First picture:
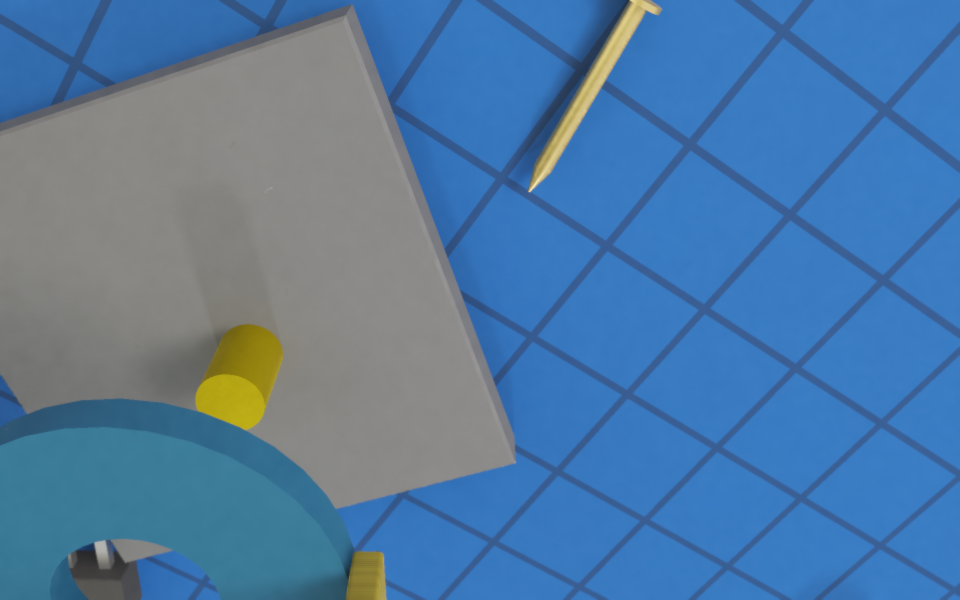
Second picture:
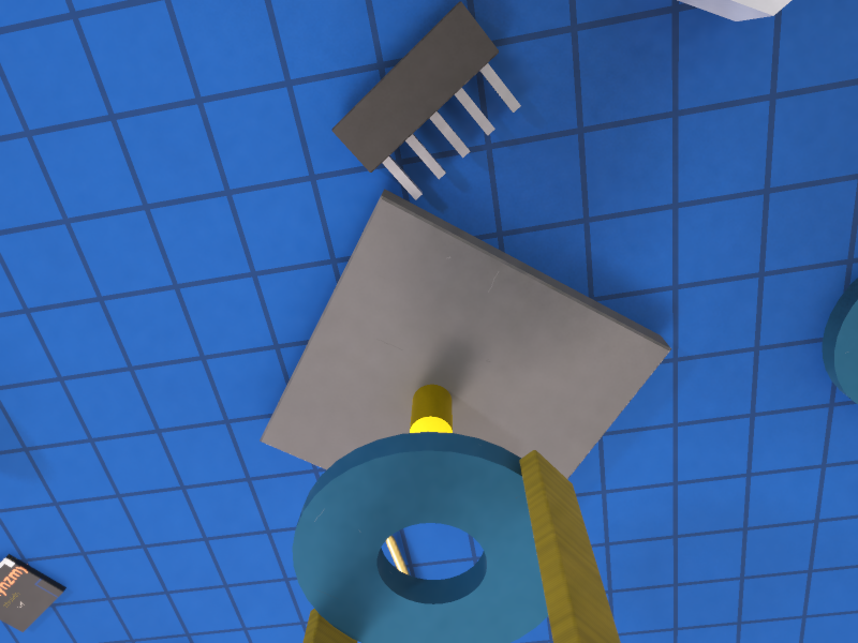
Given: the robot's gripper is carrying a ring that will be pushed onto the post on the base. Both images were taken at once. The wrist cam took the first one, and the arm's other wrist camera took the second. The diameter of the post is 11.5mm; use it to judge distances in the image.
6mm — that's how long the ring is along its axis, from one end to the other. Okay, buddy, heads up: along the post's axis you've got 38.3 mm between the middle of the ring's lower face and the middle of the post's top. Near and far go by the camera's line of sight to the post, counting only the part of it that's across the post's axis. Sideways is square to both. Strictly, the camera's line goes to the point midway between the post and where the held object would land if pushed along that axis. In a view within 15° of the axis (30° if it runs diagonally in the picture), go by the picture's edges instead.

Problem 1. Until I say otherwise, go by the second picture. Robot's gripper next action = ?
It's lined up and straight, so guide it straight on.
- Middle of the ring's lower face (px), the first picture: (151, 569)
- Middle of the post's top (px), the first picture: (230, 403)
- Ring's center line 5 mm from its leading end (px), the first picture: (139, 597)
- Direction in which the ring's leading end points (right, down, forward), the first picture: [0.00, -0.47, 0.88]
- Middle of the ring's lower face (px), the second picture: (432, 541)
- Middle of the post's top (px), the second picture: (431, 434)
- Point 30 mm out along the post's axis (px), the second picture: (428, 515)
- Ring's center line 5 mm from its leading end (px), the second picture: (432, 561)
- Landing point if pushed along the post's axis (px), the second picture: (435, 432)
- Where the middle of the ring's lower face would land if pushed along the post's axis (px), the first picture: (221, 403)
